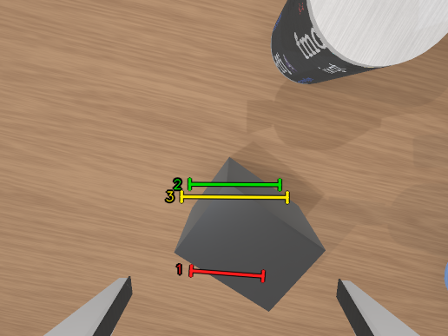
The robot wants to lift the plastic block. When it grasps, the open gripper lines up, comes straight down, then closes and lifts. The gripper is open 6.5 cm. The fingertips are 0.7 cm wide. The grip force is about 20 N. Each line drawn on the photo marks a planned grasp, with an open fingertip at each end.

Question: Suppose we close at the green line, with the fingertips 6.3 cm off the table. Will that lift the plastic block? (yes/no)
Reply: no
